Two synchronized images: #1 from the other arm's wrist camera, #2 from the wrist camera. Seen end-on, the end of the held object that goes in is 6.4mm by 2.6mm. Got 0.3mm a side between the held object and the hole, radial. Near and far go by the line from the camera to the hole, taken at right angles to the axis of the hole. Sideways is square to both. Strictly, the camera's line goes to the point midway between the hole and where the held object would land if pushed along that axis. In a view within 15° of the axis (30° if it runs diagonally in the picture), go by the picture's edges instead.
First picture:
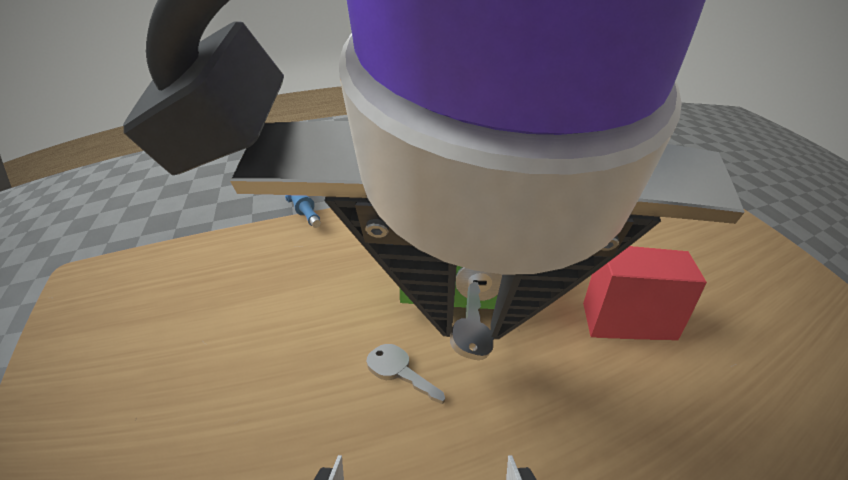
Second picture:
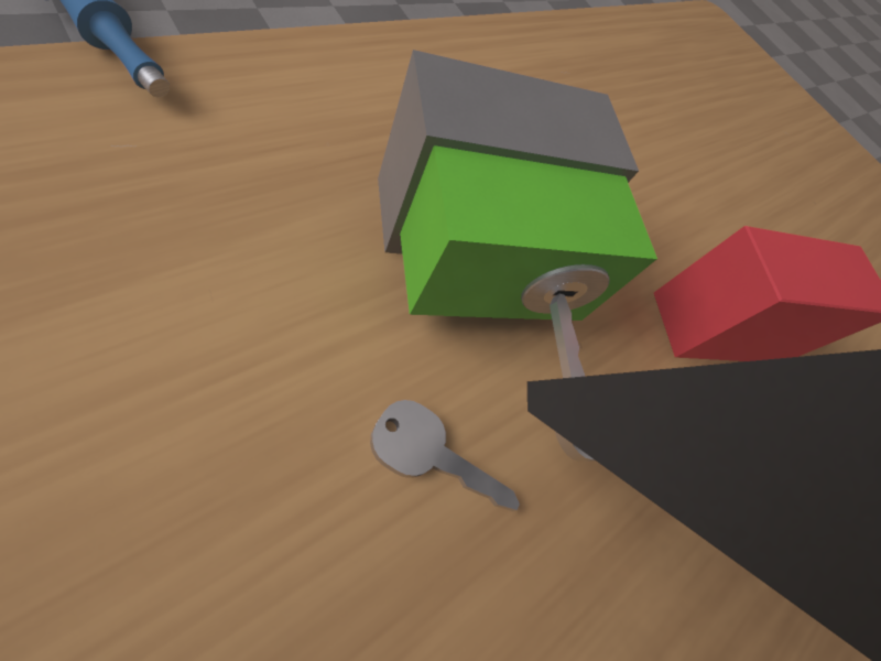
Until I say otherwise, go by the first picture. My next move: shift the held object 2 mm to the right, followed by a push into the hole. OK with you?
No. Swing the held object's back end 4° nearer to the camera, pivoting on its tip. Twist it 18° anticlockwise, as seen from its back end. Then make that move, and push it straight in.
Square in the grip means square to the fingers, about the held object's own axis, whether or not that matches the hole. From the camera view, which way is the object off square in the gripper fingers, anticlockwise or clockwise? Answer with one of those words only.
clockwise
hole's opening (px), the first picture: x=479, y=282
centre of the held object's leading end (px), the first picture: x=475, y=283
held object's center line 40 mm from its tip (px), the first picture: x=471, y=345
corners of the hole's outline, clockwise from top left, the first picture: x=473, y=279, x=487, y=280, x=486, y=285, x=472, y=284
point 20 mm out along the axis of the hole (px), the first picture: x=480, y=309
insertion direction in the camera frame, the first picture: [0.10, -0.55, 0.83]
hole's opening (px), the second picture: x=565, y=293
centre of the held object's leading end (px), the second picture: x=558, y=296
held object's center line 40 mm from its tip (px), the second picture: x=586, y=437
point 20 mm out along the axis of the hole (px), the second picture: x=583, y=357
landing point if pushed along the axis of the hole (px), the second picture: x=557, y=293
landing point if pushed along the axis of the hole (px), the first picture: x=475, y=282
